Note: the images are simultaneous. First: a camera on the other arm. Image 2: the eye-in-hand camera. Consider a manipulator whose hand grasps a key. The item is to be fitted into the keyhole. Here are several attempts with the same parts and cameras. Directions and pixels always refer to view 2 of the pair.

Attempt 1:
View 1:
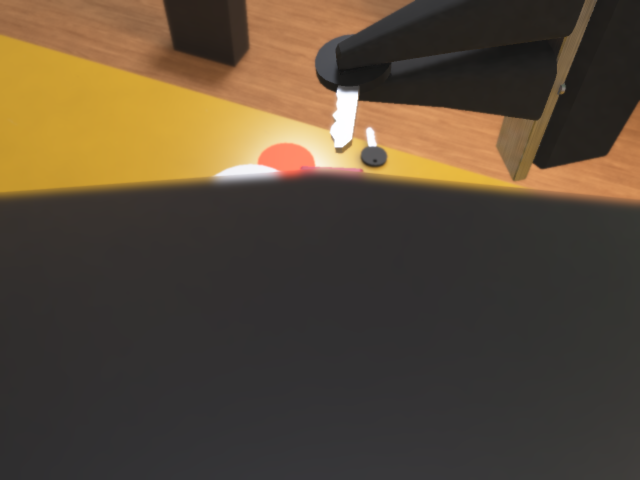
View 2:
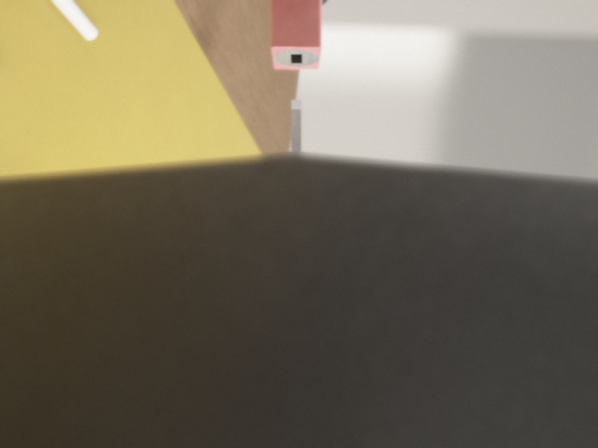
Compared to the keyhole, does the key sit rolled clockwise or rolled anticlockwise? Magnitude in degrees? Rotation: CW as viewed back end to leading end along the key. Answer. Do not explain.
0°

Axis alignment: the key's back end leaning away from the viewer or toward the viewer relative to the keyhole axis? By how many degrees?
0°

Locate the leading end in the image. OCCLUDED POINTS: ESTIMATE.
(296, 100)

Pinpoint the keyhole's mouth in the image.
(296, 58)

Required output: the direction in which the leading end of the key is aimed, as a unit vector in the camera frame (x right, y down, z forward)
[0.00, -1.00, 0.00]

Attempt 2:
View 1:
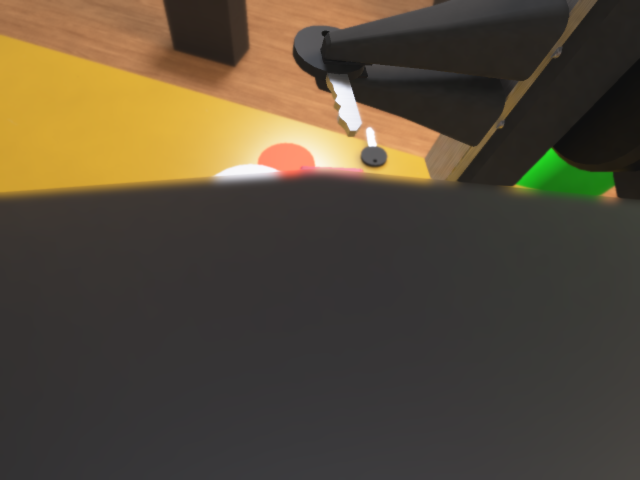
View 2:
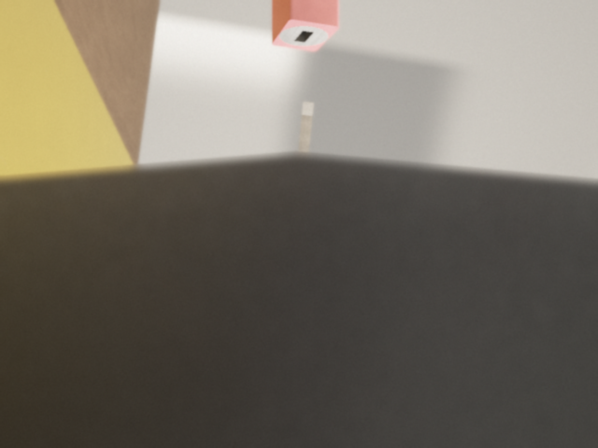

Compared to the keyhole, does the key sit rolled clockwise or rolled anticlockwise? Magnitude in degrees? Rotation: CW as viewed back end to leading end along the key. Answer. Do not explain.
anticlockwise, 18°

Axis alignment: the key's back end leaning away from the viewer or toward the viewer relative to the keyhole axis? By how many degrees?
away, 17°

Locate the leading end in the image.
(308, 102)

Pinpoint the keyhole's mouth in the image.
(303, 36)

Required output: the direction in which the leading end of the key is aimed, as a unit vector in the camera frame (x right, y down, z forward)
[0.10, -0.95, -0.30]

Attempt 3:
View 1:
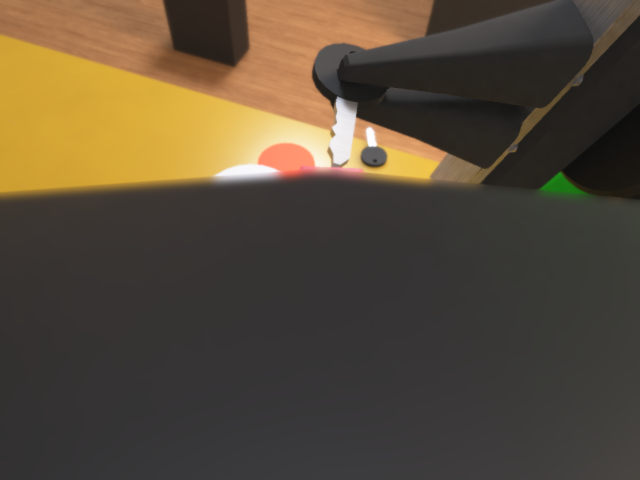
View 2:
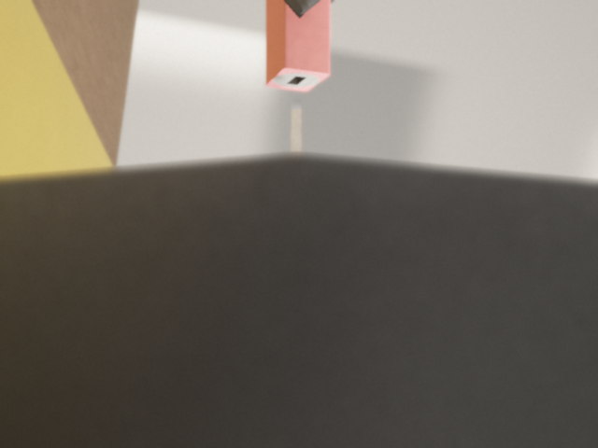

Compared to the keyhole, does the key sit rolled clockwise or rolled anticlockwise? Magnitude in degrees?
anticlockwise, 21°

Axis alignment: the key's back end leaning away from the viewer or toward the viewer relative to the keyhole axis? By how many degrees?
0°

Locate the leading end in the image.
(296, 100)

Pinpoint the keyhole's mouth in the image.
(296, 80)

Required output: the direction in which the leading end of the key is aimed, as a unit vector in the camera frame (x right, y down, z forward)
[0.00, -1.00, 0.00]

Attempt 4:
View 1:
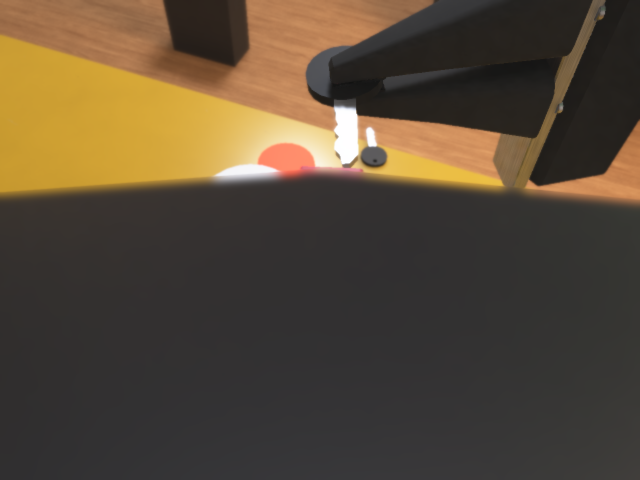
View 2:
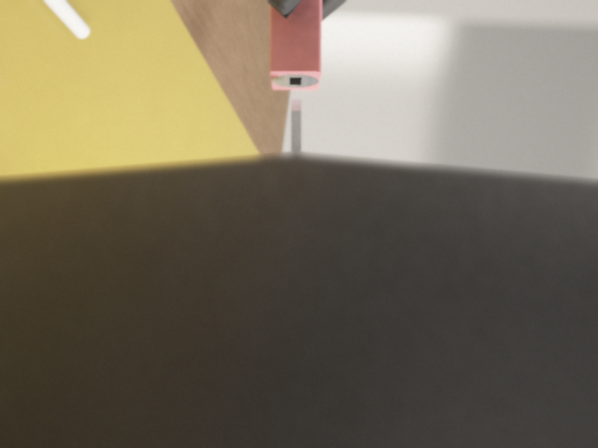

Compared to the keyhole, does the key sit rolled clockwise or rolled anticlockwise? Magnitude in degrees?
anticlockwise, 1°

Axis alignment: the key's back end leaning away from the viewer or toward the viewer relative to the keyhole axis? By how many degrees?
away, 8°

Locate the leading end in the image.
(296, 99)

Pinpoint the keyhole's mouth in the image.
(295, 81)

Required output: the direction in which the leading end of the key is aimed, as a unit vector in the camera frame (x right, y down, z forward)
[0.00, -0.99, -0.16]

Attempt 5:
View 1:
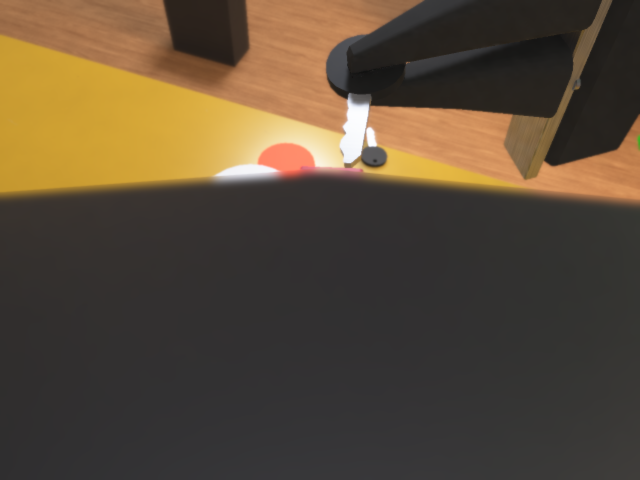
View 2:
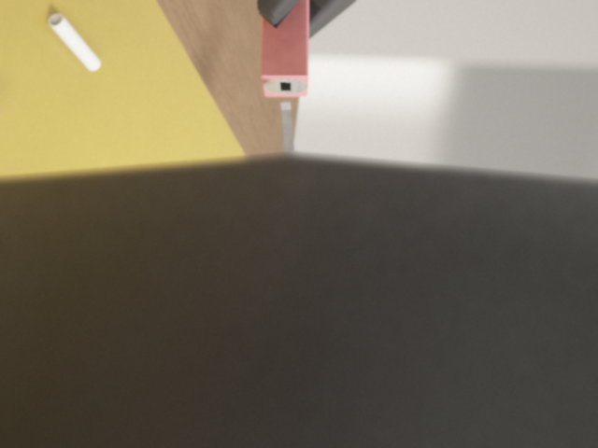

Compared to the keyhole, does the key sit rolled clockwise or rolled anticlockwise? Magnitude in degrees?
0°

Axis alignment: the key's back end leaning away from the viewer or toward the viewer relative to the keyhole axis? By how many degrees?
toward, 2°

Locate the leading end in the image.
(285, 103)

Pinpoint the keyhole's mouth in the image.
(285, 86)

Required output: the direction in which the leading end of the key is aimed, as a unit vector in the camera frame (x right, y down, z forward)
[-0.08, -0.99, 0.10]

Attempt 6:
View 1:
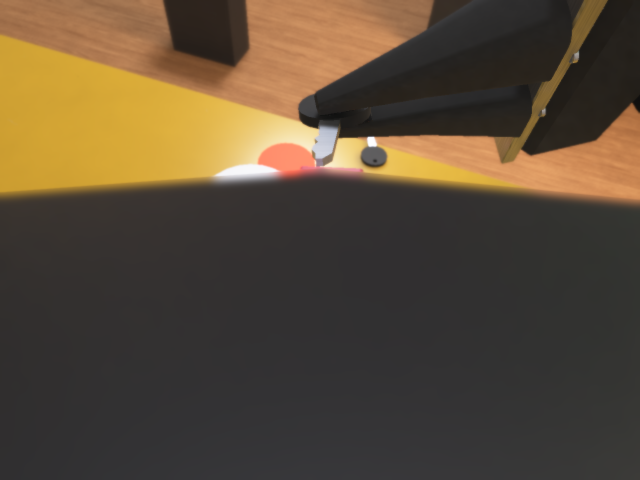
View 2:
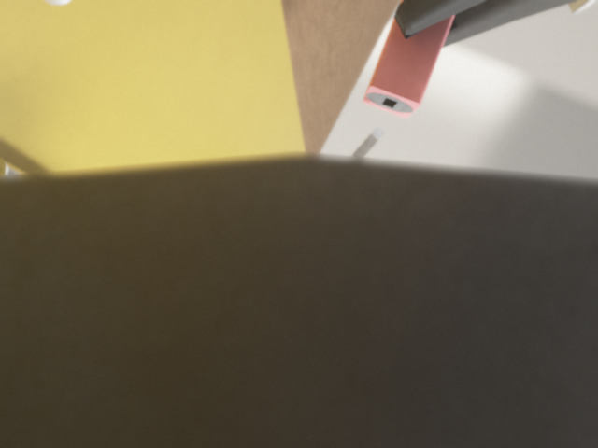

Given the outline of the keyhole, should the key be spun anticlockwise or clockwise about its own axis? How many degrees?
anticlockwise, 1°

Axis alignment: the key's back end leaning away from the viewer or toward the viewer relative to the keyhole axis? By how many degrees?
0°

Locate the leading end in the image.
(380, 129)

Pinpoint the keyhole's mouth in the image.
(389, 103)

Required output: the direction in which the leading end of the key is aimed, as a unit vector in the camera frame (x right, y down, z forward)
[0.66, -0.75, -0.08]
